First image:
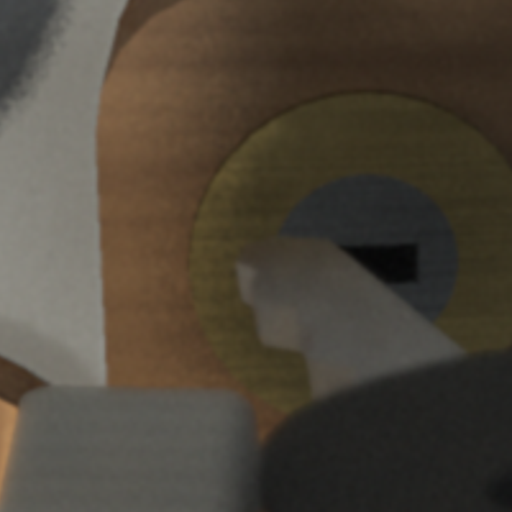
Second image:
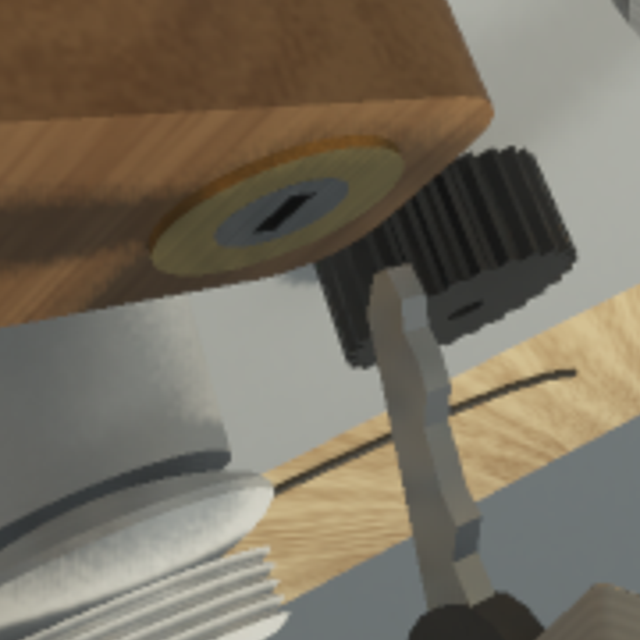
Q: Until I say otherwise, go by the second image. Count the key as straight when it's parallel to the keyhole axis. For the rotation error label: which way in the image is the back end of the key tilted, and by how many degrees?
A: Left, 7.5°
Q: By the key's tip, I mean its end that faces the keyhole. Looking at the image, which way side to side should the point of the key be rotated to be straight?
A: Left
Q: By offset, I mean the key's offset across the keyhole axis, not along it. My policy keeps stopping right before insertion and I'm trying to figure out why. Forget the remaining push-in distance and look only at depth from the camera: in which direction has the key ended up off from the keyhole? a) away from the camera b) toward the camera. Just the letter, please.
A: b
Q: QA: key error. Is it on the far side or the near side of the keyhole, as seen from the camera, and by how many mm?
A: Near side, 3.3 mm
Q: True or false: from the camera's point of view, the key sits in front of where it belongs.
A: True
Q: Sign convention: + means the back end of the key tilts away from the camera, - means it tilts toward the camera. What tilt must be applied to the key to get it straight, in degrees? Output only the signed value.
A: -10.5
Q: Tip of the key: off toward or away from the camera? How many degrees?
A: Toward, 10.5°
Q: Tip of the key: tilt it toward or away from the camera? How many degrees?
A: Away, 10.5°
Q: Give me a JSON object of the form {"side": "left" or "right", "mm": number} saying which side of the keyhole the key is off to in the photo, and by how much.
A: {"side": "right", "mm": 7.6}
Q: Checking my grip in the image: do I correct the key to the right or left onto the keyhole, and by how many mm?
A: Left, 7.6 mm
